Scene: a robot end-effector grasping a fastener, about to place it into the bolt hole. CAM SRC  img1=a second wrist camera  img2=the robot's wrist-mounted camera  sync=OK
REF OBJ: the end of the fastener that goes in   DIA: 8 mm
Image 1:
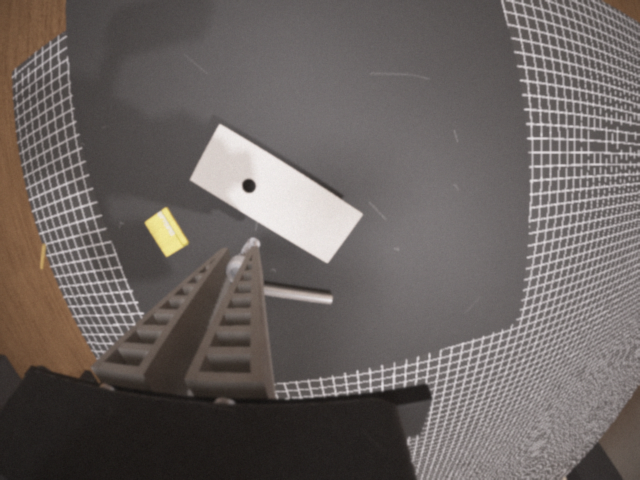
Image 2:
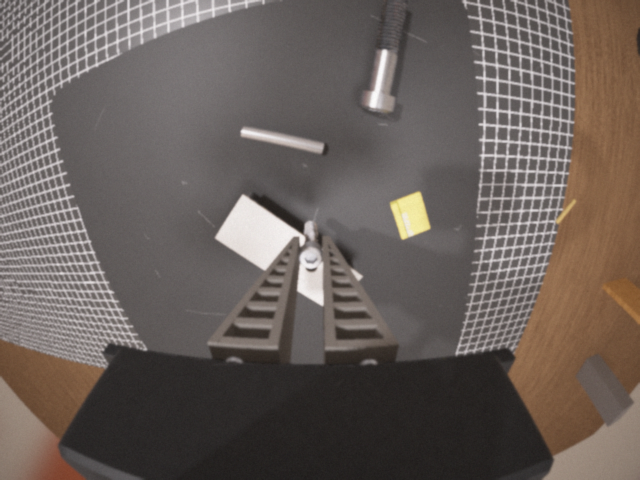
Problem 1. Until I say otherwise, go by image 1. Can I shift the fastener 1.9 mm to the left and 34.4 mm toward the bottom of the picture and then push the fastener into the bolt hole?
No. That move goes the wrong way. Move the fastener 1.9 mm to the left and 34.4 mm toward the top of the picture. Then push it straight in.
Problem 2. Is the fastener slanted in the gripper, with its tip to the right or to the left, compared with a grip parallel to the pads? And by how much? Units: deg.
Unclear from this view: probably between 18 degrees left and 24 degrees right. A closer look or another angle would help.
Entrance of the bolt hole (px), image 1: [248, 186]
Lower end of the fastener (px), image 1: [253, 243]
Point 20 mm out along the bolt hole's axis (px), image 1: [241, 192]
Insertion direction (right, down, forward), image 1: [-0.03, -0.35, 0.94]
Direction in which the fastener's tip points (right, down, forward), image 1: [-0.01, -0.33, 0.94]
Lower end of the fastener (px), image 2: [311, 226]
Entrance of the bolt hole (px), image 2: [311, 267]
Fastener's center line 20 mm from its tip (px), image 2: [310, 240]
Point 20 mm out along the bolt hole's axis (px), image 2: [310, 282]
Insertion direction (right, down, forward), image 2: [0.00, -0.43, 0.90]
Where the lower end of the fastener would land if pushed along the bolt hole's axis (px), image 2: [311, 222]
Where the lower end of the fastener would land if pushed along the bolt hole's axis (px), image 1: [255, 239]
